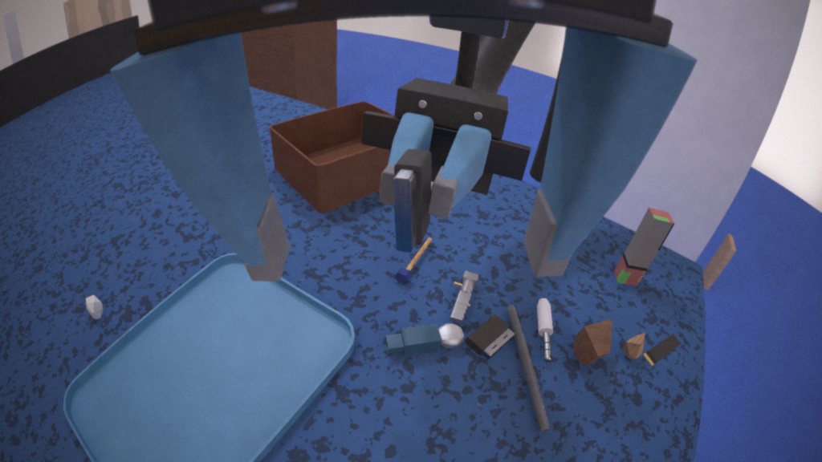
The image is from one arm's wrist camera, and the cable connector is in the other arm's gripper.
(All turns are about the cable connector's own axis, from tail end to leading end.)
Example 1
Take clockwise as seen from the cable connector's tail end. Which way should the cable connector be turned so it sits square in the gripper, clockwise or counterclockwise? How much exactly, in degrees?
8° counterclockwise
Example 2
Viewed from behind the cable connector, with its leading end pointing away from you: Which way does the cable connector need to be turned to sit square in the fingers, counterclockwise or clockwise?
counterclockwise
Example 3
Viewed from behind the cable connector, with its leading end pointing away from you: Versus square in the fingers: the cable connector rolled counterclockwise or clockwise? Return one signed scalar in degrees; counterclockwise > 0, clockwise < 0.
-8
